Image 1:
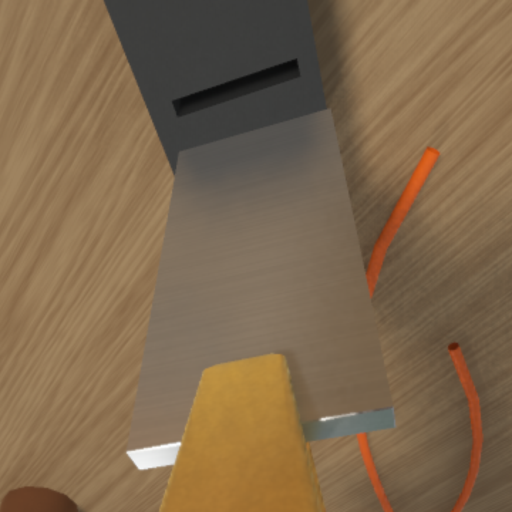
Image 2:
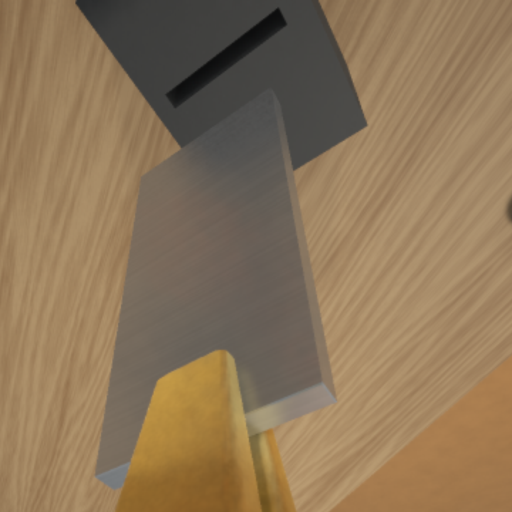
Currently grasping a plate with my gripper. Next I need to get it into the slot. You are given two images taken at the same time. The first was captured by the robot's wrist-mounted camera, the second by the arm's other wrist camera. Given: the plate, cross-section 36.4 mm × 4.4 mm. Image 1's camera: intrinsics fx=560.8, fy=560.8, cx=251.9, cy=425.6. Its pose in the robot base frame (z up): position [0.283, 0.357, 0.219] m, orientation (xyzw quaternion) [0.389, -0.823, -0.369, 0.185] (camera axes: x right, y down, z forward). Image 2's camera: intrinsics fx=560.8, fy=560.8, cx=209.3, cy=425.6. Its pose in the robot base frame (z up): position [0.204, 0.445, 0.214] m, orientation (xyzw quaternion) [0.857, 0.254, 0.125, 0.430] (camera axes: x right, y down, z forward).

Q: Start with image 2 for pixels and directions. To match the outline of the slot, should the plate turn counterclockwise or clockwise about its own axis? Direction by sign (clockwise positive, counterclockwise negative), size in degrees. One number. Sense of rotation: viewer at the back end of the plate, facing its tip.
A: -1
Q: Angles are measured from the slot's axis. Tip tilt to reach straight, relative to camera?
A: 2° toward the camera.
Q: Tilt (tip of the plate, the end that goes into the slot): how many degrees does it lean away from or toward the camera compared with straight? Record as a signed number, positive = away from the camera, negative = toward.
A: 2°
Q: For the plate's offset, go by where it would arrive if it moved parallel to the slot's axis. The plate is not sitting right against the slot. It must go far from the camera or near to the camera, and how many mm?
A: Near to the camera, by 3 mm.
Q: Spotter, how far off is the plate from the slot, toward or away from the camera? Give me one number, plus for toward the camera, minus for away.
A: -3 mm
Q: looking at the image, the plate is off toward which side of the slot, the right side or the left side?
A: the left side
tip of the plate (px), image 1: [255, 139]
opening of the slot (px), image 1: [235, 88]
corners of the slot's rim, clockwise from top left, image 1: [171, 100], [297, 58], [300, 76], [177, 117]
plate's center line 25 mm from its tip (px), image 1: [255, 194]
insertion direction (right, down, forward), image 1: [-0.02, -0.75, 0.66]
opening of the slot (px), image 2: [223, 61]
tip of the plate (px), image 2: [207, 141]
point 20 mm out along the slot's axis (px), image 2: [224, 94]
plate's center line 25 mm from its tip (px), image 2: [207, 196]
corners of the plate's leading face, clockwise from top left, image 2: [141, 176], [270, 86], [280, 104], [152, 190]
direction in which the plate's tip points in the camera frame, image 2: [0.00, -0.78, 0.63]
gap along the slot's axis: 38 mm
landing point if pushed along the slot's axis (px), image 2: [208, 73]
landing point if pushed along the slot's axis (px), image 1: [252, 82]
